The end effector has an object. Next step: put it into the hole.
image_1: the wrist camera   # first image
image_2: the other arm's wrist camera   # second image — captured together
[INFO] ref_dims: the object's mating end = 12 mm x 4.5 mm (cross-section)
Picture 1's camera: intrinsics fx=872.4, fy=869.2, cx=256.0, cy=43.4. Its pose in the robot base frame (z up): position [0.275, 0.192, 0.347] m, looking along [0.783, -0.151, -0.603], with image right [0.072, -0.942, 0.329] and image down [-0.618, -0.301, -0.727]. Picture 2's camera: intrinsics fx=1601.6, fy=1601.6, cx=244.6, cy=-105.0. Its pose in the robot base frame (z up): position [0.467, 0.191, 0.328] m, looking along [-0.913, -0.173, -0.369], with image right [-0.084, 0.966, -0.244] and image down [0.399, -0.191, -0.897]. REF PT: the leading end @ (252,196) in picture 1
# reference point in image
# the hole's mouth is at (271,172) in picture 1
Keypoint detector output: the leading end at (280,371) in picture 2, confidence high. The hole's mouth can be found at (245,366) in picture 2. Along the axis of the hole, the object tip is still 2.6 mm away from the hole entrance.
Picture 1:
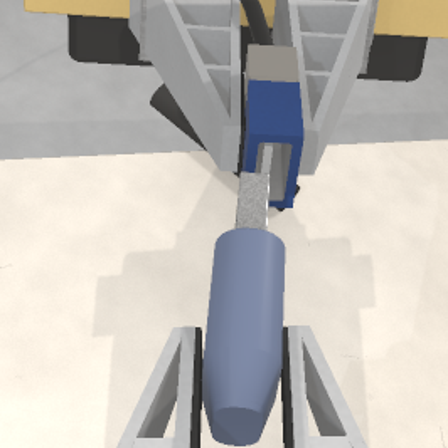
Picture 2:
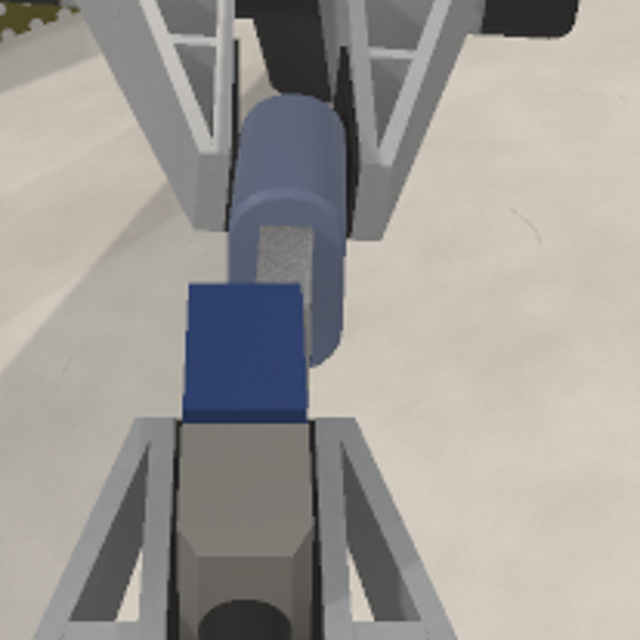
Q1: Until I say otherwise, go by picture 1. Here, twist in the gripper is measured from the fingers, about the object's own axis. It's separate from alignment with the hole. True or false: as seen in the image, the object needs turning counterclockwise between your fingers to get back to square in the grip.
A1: True
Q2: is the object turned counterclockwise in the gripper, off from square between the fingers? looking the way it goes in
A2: no
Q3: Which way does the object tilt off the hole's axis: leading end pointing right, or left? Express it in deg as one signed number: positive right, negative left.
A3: 4
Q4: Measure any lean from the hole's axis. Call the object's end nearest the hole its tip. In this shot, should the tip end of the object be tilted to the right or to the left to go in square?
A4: It should be tilted to the left.
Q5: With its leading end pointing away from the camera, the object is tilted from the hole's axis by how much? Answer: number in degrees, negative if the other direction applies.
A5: -6
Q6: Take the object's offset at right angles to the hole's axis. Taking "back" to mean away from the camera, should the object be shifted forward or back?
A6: forward
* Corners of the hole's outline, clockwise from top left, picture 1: (258,141), (292,143), (283,201), (251,199)
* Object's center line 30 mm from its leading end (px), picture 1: (240,379)
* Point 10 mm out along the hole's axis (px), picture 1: (273,220)
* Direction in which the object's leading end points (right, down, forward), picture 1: [0.05, -0.68, 0.73]
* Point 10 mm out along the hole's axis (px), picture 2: (245,281)
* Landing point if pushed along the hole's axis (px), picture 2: (281,394)
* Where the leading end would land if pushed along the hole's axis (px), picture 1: (252,184)
